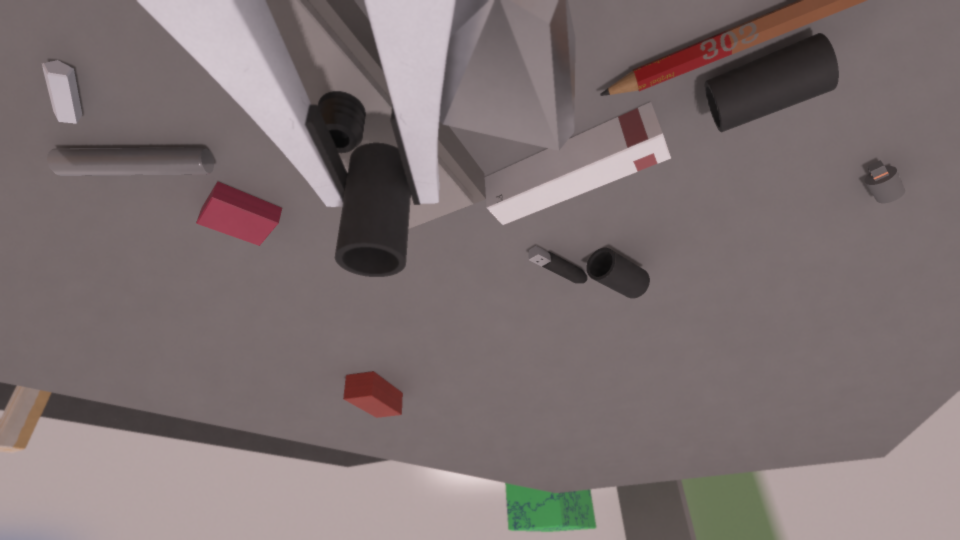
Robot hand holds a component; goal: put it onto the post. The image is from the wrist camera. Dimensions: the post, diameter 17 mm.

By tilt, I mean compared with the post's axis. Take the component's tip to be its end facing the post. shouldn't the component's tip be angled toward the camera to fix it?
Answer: no

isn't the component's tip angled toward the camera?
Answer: yes

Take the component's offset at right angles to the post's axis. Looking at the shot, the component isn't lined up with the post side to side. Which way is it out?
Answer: Right

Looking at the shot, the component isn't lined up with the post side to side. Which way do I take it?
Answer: Left

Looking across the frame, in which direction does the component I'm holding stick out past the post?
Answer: To the right.

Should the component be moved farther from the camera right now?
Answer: No

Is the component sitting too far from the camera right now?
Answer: Yes
